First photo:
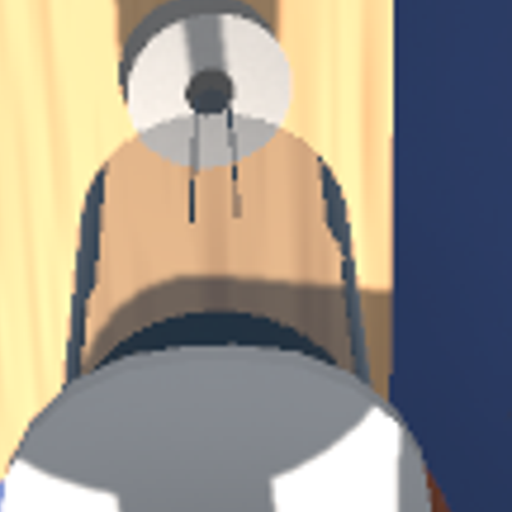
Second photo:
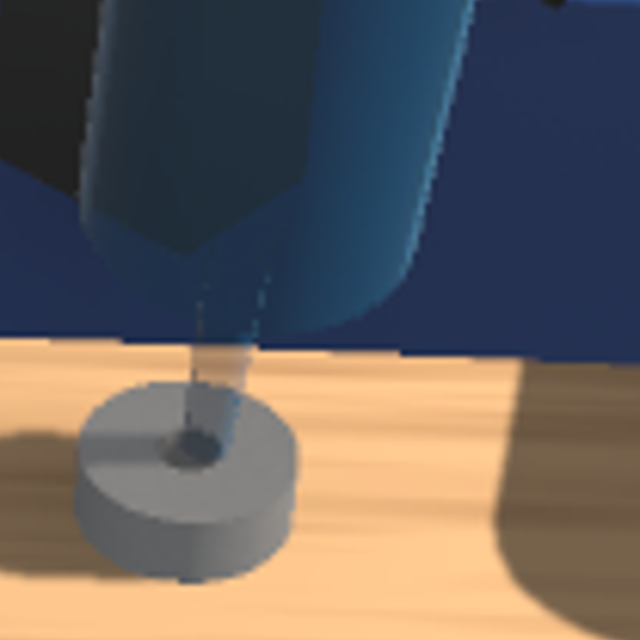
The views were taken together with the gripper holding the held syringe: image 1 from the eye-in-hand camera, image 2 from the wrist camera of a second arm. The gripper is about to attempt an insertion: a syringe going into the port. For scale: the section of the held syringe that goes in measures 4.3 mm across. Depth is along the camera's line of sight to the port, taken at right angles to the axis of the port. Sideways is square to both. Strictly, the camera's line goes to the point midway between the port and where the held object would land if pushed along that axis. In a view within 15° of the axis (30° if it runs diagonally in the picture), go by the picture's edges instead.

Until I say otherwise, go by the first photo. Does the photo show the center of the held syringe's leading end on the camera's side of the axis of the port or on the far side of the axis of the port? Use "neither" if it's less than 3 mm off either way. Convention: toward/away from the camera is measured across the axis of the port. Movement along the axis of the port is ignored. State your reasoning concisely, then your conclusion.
The first photo: tip at (212, 104), port at (210, 92)
The second photo: tip at (205, 443), port at (189, 449)
Let g be the gap along the axis, d the offset away from the first photo's camera, and s the offset to the right in the first photo
s ≈ -0.2 mm
In the first photo it looks 1.2 mm out along the axis: 0.43 g + 0.9 d = 1.2
In the second photo it looks 0.5 mm out along the axis: 0.77 g + 0.25 d + 0.58 s = 0.5
Solving: g = 0.4 mm, d = 1.1 mm
Answer: neither

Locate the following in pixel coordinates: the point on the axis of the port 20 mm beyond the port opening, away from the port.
(249, 183)

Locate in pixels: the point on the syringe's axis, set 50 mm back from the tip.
(217, 416)

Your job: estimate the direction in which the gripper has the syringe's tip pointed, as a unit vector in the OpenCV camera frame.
[-0.01, -0.46, 0.89]

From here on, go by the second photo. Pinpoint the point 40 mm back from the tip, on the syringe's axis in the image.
(282, 26)

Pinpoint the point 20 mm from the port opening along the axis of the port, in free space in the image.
(209, 222)

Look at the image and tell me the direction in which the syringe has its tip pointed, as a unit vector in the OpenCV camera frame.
[-0.14, 0.75, 0.64]

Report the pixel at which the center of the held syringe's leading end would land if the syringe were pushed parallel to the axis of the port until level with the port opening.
(204, 448)

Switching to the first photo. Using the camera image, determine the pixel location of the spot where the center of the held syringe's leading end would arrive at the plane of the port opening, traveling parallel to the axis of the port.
(211, 102)

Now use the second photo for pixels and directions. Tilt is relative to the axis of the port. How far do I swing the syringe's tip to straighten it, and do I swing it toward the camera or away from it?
9°, toward the camera

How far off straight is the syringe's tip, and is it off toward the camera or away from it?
9°, away from the camera
